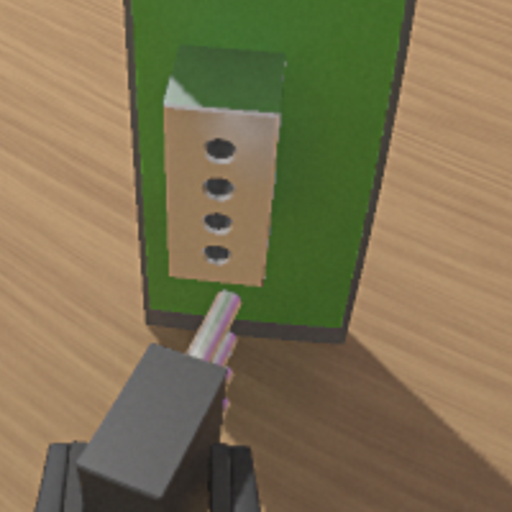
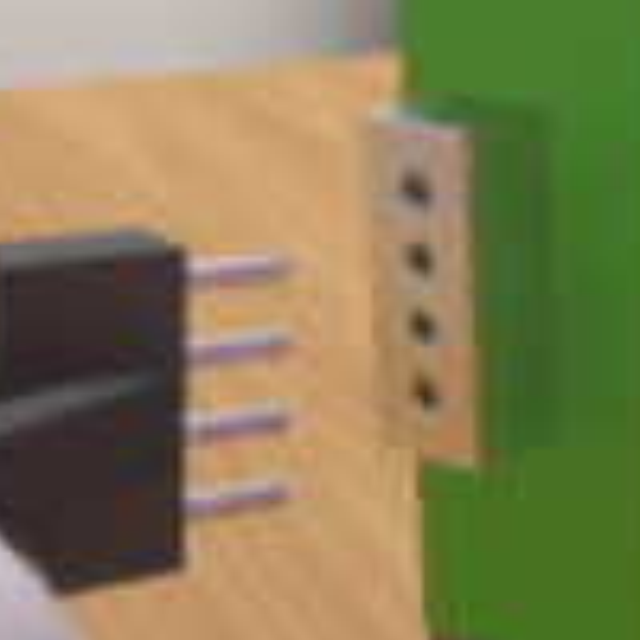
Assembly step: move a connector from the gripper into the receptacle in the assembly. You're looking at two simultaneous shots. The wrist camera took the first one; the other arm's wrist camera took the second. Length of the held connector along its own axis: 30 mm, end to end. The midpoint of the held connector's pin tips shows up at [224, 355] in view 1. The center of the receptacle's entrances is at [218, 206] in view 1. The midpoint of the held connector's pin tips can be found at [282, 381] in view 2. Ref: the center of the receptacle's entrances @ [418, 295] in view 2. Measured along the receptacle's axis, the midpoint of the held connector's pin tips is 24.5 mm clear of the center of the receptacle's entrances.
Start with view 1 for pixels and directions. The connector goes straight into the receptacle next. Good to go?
No. Tilt the connector's tail end 14.3 deg to the right and 3.9 deg further from the camera, pivoting on its leading end. Shift the connector 0.0043 m to the left and 0.0018 m nearer to the camera. Then guide it straight in.
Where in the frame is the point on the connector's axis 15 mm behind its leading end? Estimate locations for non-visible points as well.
[178, 443]
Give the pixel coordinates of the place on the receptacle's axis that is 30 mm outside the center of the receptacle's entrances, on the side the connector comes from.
[186, 378]
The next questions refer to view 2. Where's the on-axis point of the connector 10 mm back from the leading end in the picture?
[191, 395]
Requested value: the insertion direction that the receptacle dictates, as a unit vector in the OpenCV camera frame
[0.54, -0.26, 0.80]
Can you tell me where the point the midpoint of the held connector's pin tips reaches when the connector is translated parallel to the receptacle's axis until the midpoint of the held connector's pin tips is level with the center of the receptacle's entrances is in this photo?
[446, 320]
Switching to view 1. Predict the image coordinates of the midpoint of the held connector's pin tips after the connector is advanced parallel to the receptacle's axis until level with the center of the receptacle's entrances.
[245, 218]
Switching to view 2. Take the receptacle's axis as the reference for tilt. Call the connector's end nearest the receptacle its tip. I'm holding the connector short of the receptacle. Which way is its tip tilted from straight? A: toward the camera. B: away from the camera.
A
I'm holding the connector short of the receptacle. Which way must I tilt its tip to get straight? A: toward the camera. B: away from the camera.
B
